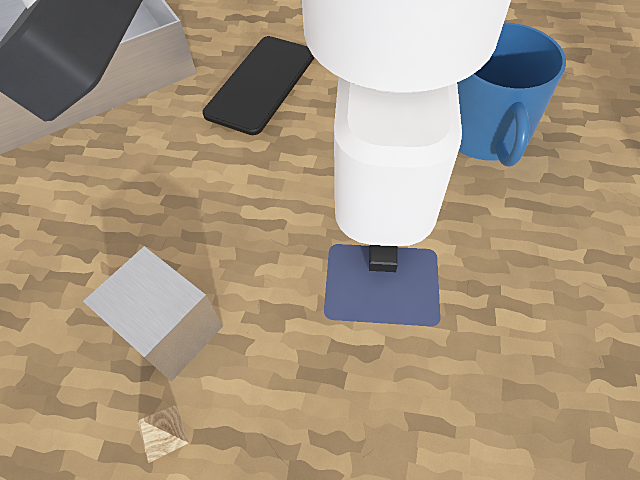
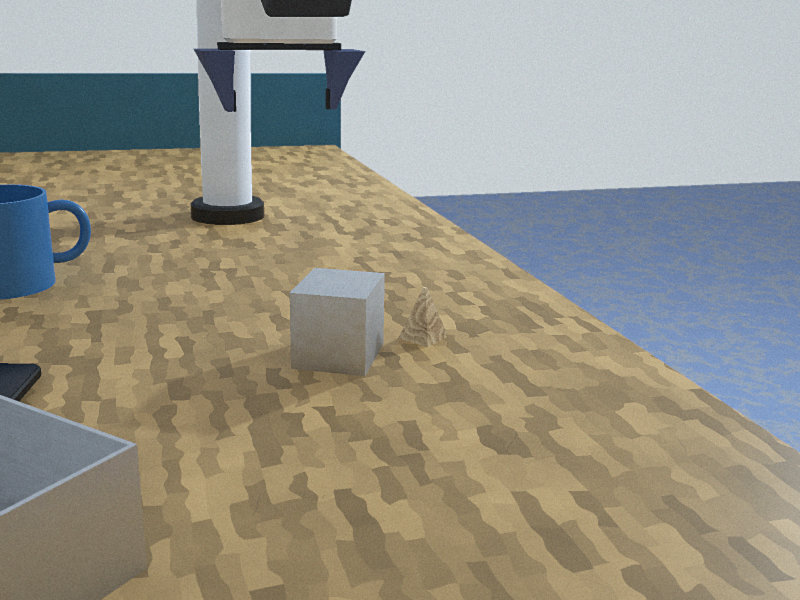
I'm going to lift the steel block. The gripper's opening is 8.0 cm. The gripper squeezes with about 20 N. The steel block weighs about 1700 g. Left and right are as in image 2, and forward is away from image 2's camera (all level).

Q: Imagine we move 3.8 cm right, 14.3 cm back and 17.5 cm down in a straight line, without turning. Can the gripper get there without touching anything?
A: No
